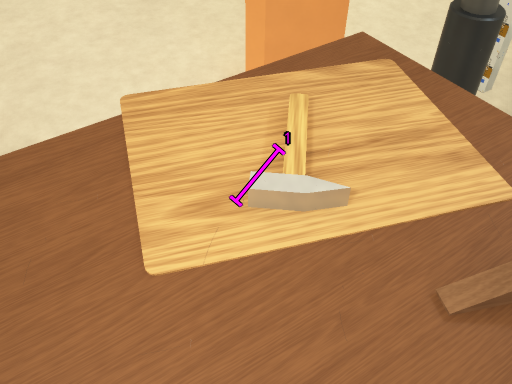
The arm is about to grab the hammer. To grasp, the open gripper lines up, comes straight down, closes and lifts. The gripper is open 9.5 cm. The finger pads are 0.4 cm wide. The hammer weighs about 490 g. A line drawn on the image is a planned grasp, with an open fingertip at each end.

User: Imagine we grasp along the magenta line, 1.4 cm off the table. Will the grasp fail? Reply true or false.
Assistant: true

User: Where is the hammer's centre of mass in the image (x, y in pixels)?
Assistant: [289, 186]
